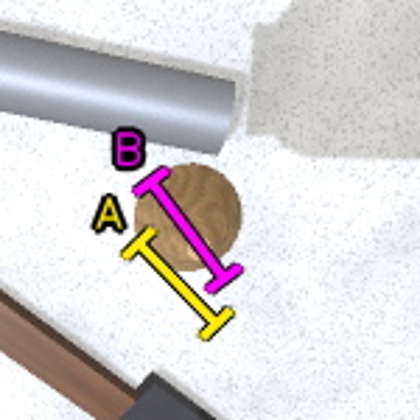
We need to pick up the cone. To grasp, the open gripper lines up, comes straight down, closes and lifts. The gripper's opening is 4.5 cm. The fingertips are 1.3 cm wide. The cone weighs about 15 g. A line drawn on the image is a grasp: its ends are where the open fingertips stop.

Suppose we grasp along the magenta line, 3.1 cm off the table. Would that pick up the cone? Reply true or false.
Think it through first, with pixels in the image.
Open fingertips: (151, 181) and (223, 278)
Way in: clear.
The fingers overlap it by 1.1 cm from their tips.
Width at the pads: 1.7 cm
Once gripped, the pads press on it about 25° from head-on.
Weight: about 15 g
Center of mass: (190, 227), 0.0 cm horizontally from the middle of where it's gripped
The pads can hold that.
Answer: true
